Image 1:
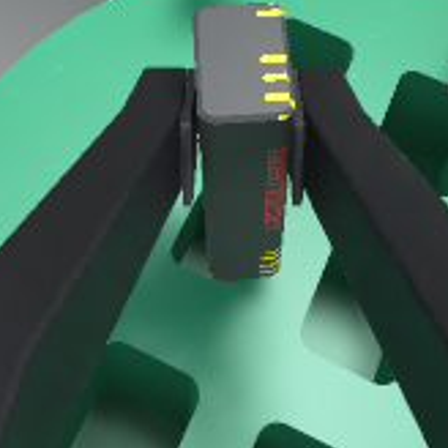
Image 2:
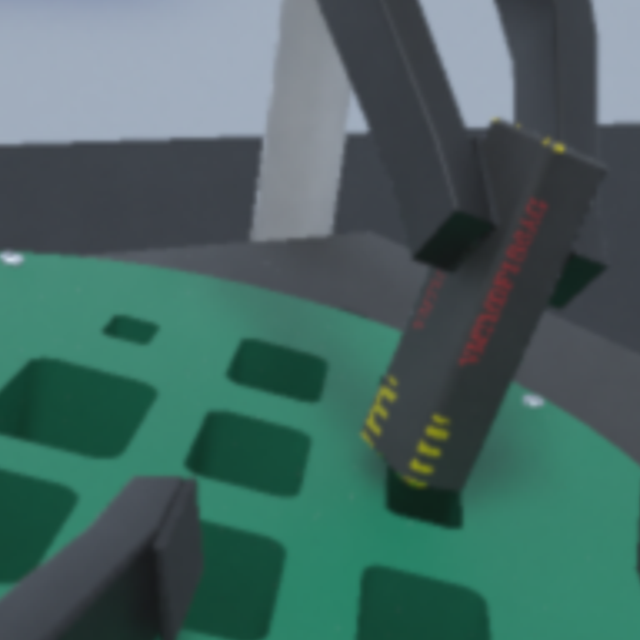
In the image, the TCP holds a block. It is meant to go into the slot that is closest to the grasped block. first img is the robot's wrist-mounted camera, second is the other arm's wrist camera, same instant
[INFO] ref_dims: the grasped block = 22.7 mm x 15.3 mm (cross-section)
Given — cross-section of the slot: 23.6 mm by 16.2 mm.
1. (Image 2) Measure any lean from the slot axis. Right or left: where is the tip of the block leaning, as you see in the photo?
left

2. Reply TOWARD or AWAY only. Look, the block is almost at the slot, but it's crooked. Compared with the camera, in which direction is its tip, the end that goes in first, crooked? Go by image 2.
TOWARD

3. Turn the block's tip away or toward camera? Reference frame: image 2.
away

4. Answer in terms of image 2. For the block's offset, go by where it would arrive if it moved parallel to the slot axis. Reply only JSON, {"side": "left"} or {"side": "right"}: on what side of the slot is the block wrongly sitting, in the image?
{"side": "left"}

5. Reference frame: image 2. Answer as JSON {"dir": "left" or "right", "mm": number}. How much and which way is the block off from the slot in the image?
{"dir": "left", "mm": 5}

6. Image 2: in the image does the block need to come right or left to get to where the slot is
right
